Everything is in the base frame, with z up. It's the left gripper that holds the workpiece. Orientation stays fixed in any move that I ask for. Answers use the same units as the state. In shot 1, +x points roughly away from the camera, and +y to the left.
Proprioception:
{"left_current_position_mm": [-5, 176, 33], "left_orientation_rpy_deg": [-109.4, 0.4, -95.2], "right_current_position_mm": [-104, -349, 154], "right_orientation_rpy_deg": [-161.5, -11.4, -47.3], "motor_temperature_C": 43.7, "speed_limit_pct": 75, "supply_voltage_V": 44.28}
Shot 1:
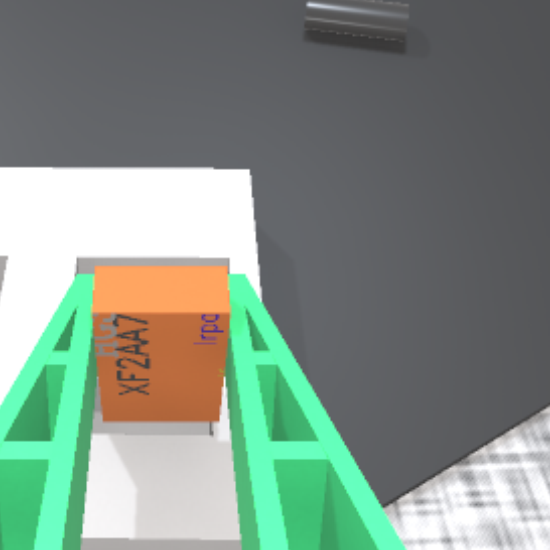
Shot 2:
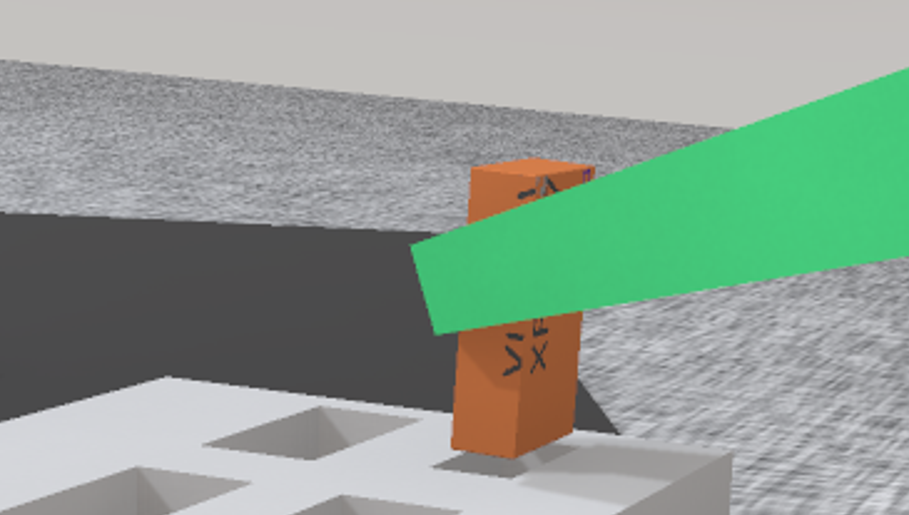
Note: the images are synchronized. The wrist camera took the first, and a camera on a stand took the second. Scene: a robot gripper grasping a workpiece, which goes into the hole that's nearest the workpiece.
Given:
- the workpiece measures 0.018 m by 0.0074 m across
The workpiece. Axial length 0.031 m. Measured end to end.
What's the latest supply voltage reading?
44.28 V
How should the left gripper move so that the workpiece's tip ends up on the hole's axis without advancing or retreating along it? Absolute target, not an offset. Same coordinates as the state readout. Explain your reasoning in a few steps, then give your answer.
Now at [-5, 176, 33]
Move by [0, 2, 0]
x: -5 + 0 = -5
y: 176 + 2 = 178
z: 33 + 0 = 33
Answer: [-5, 178, 33]
